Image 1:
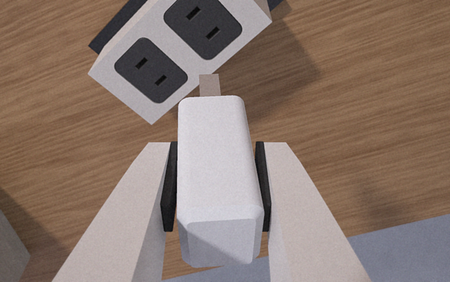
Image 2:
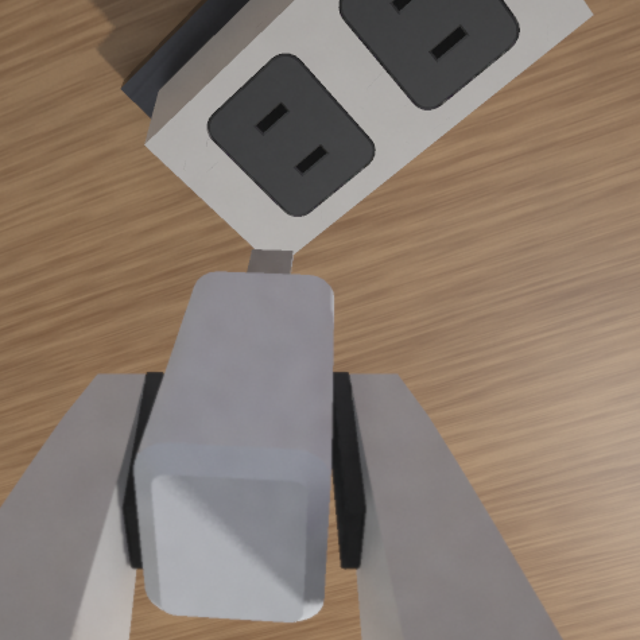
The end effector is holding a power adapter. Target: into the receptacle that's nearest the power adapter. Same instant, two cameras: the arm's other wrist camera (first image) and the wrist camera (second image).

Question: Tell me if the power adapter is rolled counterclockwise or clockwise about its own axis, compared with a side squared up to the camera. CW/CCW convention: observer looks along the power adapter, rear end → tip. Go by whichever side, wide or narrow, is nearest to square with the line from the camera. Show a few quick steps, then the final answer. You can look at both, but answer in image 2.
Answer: Across its tip, its midline runs from [252, 290] to [292, 291]
Square to the camera, that would run from [252, 287] to [292, 293]
So it's rolled about 8° counterclockwise
Final answer: counterclockwise

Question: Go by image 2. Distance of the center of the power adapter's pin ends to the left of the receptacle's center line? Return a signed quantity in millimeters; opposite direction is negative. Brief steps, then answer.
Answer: Tip at [272, 290], receptacle at [291, 140]
Gap along the axis ≈ 61.1 mm
Pushed straight in, it lands at [268, 138]
Its miss has a component of 22.8 px left
Scale that way ≈ 4.67 px/mm
Offset = 22.8 / 4.67 = 4.9 mm
Final answer: 4.9

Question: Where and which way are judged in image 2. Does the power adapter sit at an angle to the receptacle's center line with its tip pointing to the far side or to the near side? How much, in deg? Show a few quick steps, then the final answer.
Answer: If it were straight, the power adapter would be seen about 32° from end-on
It's seen about 26° from end-on
Its rear end leans 32 - 26 = 6° to the near side, so its tip points to the far side
Final answer: 6 deg to the far side

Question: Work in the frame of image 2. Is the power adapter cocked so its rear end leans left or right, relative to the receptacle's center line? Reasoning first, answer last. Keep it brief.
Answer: Tip at [272, 290]
50 mm back along its center line: [239, 494]
If it were straight, that would be at [277, 530]
The difference has a component of 34.5 px left
At about 9.11 px/mm, that's 34.5 / 9.11 = 3.8 mm
Its rear end leans asin(3.8 / 50) = 4° that way, so its tip points right
Final answer: left

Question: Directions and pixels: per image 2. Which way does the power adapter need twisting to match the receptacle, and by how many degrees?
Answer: Counterclockwise, 43°
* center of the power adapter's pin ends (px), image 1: [209, 91]
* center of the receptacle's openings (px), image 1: [203, 24]
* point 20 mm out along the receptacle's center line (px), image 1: [200, 41]
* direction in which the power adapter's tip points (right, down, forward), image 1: [-0.08, -0.68, 0.73]
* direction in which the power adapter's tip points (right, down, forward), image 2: [0.08, -0.52, 0.85]
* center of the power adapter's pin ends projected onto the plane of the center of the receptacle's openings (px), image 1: [213, 24]

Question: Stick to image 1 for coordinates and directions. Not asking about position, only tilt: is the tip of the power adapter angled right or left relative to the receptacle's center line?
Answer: left
